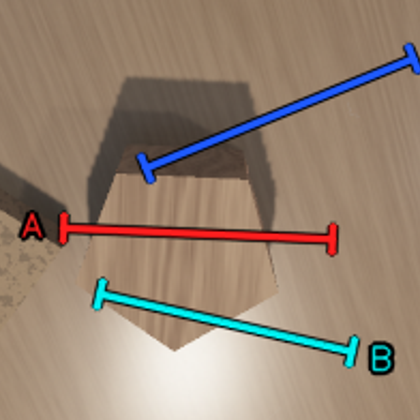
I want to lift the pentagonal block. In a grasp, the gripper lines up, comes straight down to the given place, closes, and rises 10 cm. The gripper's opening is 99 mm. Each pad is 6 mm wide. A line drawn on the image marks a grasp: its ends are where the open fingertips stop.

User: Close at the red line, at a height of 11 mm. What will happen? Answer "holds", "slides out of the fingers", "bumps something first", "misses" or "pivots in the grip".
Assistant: holds
